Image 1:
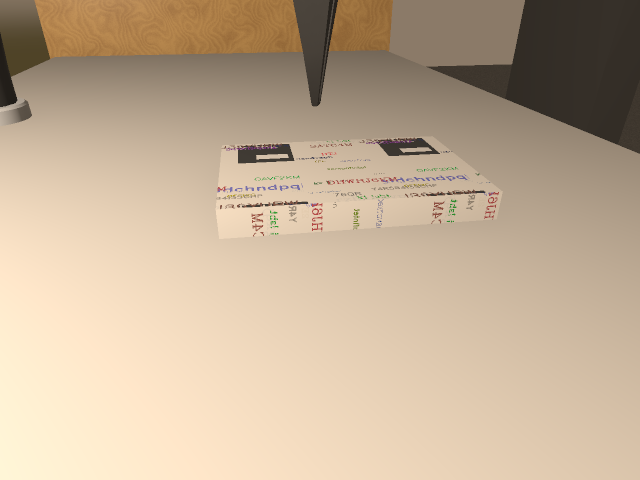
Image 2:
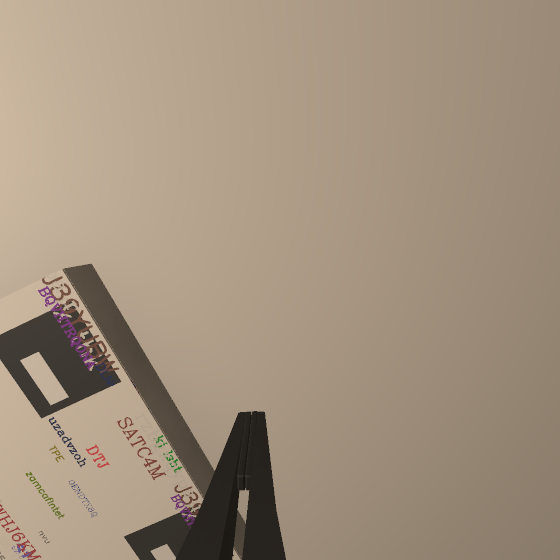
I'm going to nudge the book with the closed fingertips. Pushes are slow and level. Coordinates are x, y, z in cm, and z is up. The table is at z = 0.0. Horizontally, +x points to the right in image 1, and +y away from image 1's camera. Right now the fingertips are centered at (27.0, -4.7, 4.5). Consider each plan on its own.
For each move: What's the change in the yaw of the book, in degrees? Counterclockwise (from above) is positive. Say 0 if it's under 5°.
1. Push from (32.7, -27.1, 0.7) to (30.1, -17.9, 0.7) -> 0
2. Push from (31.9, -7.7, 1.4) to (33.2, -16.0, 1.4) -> -23
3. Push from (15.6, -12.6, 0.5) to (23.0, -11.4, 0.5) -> -15
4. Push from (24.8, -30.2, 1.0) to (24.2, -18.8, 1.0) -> -25
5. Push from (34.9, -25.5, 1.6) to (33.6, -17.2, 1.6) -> 23
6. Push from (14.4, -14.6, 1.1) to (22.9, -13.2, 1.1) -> -12
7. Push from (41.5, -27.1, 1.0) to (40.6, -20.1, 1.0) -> 11
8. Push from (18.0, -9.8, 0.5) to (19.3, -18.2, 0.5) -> 24
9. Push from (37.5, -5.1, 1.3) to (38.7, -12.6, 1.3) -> -16
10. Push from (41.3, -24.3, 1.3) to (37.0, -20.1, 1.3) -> 14
